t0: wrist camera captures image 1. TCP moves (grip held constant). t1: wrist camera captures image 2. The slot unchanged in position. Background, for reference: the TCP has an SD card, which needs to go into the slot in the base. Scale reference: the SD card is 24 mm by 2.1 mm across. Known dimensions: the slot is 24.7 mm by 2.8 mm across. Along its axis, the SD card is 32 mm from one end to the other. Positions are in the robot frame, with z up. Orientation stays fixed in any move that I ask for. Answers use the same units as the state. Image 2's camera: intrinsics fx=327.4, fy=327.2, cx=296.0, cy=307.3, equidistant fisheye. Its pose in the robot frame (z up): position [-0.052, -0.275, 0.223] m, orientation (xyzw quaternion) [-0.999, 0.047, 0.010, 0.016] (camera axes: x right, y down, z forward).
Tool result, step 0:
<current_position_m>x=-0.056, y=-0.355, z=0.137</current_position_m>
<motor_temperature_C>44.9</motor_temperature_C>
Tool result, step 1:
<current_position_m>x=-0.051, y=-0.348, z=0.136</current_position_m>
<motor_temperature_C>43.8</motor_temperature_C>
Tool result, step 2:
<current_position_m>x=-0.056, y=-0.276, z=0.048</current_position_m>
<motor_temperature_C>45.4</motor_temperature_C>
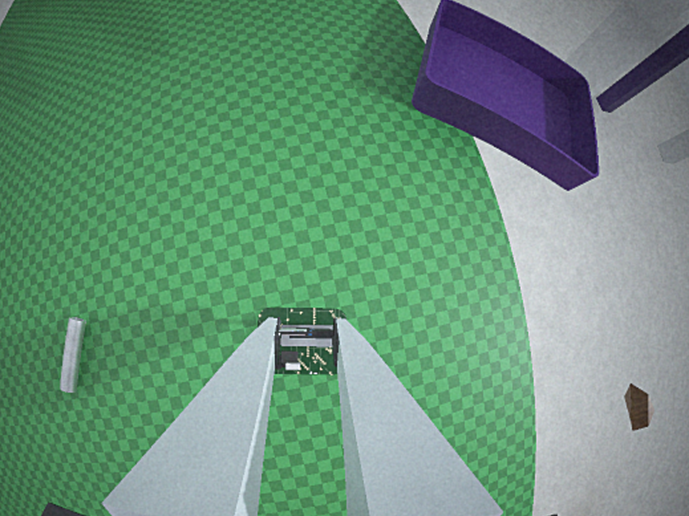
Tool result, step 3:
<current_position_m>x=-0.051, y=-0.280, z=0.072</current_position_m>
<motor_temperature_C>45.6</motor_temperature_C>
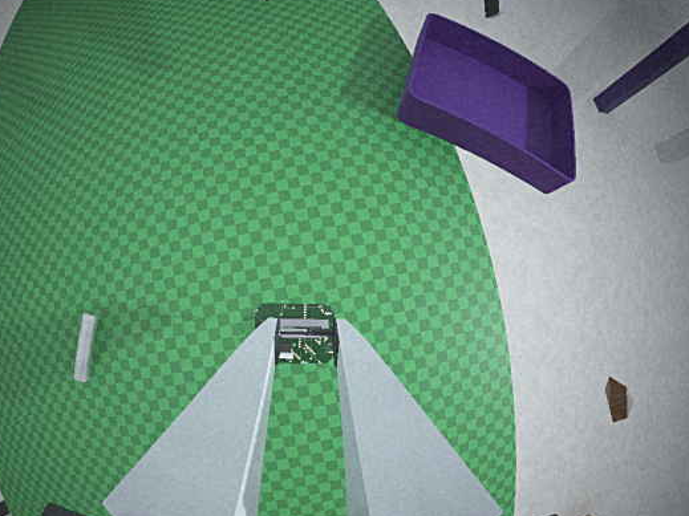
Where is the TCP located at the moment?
x=-0.051, y=-0.280, z=0.072
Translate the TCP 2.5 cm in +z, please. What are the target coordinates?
x=-0.051, y=-0.280, z=0.097
